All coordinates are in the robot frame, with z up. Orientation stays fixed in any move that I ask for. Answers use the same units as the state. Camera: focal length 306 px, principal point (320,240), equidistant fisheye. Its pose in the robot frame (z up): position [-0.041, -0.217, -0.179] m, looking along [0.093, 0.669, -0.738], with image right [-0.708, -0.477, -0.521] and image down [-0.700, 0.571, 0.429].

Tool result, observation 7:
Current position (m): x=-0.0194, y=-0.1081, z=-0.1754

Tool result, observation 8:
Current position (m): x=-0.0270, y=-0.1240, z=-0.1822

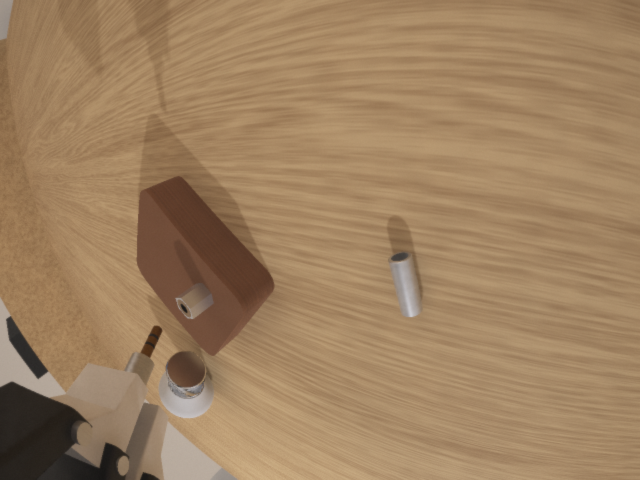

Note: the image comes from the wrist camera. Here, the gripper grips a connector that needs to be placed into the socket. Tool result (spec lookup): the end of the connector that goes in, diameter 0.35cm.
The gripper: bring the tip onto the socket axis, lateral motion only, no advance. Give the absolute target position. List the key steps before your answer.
Now at x=-0.0270, y=-0.1240, z=-0.1822
Move by x=0.0007, y=0.0020, z=0.0000
x: -0.0270 + 0.0007 = -0.0263
y: -0.1240 + 0.0020 = -0.1220
z: -0.1822 + 0.0000 = -0.1822
So: x=-0.0263, y=-0.1220, z=-0.1822
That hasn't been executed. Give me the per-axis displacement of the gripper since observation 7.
x=-0.0076, y=-0.0159, z=-0.0068
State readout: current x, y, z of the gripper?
x=-0.0270, y=-0.1240, z=-0.1822
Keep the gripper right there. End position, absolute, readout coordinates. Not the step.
x=-0.0270, y=-0.1240, z=-0.1822
